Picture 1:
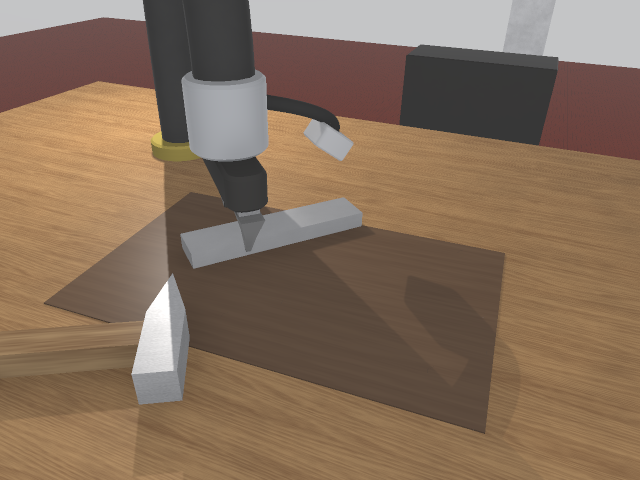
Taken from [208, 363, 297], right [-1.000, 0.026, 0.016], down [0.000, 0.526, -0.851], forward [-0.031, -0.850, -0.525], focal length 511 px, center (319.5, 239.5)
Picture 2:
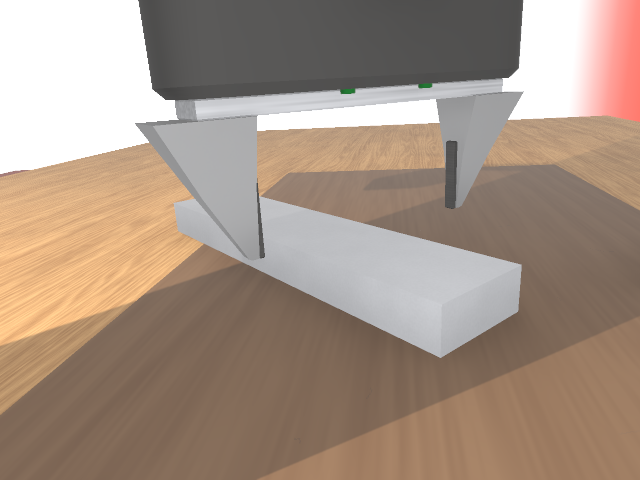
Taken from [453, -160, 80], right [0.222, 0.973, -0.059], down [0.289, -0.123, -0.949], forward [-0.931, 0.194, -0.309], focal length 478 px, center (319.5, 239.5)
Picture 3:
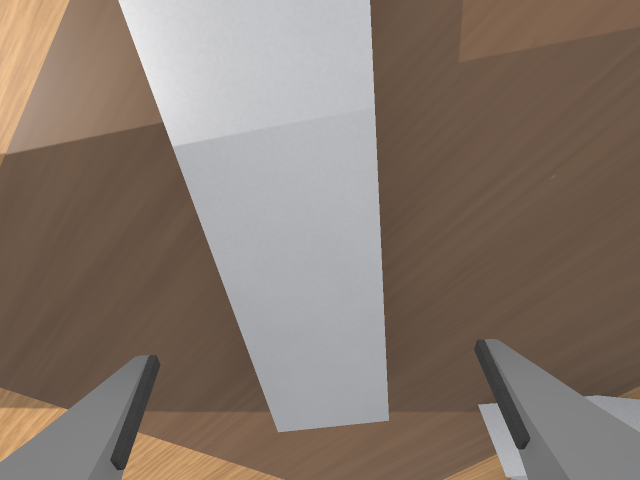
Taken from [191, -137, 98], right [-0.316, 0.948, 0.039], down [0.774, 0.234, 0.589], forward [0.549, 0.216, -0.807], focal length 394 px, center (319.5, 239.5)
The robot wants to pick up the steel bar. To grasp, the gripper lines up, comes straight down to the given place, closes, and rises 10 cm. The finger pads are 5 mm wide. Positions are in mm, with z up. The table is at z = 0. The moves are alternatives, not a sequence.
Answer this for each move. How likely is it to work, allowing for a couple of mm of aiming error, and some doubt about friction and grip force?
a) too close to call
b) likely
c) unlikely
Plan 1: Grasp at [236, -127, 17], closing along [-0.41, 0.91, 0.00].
a
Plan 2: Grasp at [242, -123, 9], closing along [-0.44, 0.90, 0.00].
b
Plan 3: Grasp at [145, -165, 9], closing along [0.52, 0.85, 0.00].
c
